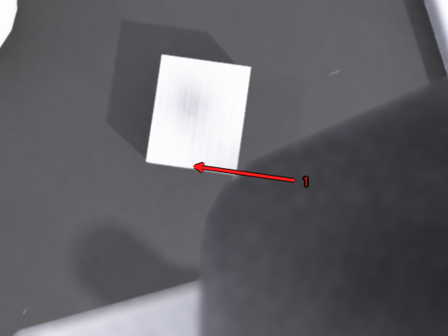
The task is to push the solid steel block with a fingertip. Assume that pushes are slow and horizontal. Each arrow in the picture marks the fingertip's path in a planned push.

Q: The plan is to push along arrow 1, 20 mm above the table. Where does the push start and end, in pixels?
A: From [293, 180] to [195, 166]

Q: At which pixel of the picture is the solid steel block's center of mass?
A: [198, 116]

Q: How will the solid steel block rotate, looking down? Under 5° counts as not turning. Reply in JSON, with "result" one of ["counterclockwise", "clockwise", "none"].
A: {"result": "clockwise"}
